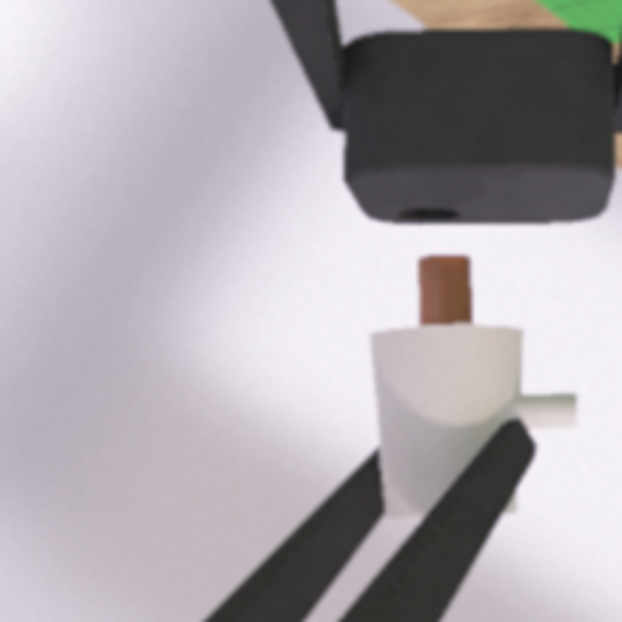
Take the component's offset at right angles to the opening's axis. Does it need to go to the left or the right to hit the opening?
left
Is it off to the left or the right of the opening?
right
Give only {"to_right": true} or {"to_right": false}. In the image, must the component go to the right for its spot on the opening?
{"to_right": false}
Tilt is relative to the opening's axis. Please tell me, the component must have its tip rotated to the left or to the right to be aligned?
To the right.
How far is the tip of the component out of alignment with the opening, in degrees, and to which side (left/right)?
1.7 degrees, left
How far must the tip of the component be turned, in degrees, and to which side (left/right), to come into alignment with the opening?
1.7 degrees, right
